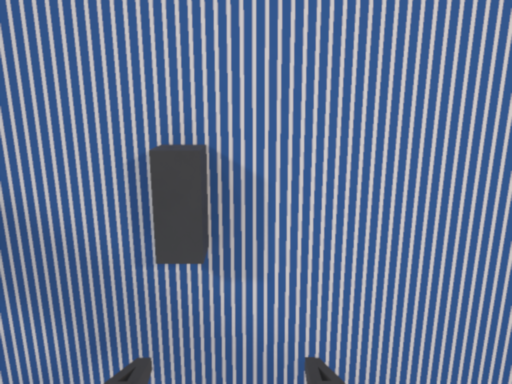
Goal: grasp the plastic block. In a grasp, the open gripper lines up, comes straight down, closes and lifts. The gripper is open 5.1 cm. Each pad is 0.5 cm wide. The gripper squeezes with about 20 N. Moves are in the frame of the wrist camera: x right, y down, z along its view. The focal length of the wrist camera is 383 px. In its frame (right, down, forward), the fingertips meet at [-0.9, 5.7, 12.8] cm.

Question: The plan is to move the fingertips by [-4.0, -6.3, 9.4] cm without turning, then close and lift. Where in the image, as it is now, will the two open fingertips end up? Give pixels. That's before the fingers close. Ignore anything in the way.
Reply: [126, 182] and [214, 182]

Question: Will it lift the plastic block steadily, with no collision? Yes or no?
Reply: No

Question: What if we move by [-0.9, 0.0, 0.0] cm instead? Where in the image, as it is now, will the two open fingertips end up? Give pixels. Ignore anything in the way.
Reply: [123, 363] and [276, 363]
